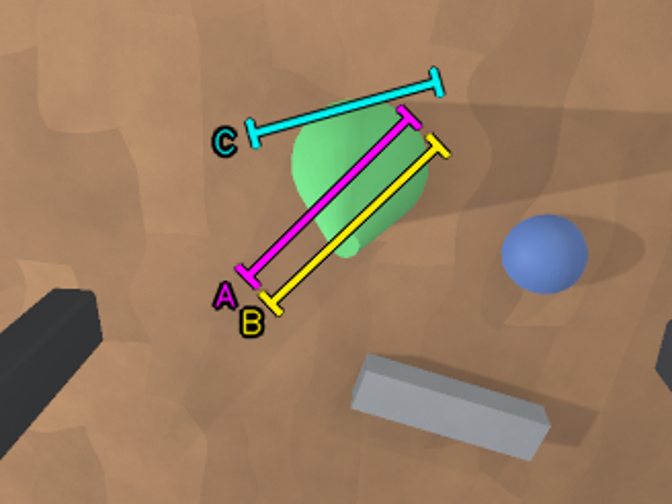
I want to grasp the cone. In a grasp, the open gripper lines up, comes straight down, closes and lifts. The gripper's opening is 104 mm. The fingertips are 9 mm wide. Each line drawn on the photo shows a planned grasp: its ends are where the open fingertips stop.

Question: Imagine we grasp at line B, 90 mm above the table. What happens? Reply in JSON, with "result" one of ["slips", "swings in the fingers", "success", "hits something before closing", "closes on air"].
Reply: {"result": "success"}
